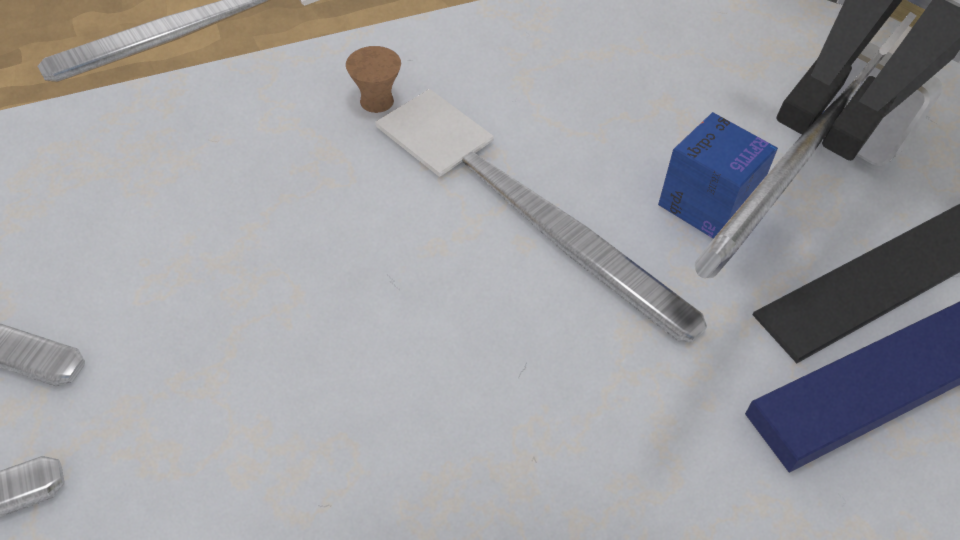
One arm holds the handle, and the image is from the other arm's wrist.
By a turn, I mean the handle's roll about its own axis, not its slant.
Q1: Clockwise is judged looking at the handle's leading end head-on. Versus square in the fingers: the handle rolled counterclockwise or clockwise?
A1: Clockwise
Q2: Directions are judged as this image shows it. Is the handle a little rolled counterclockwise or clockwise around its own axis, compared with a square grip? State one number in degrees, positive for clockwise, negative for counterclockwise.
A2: +8
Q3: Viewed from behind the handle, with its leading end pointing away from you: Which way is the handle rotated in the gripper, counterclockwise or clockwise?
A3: Counterclockwise
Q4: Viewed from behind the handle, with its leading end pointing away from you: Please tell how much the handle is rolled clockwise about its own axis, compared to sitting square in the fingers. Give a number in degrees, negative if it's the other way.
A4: -8
